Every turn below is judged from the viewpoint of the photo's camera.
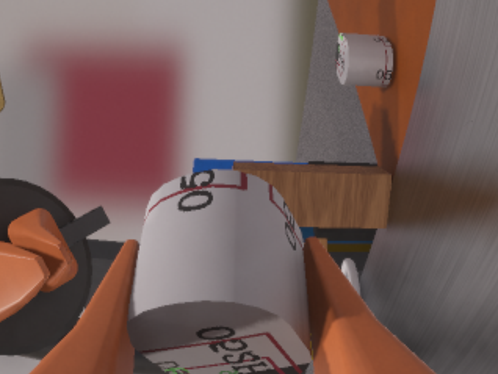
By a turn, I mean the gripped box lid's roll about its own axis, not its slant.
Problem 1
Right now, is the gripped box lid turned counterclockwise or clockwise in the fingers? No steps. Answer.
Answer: counterclockwise
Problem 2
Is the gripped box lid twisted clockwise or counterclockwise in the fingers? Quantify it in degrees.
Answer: counterclockwise, 26.1°
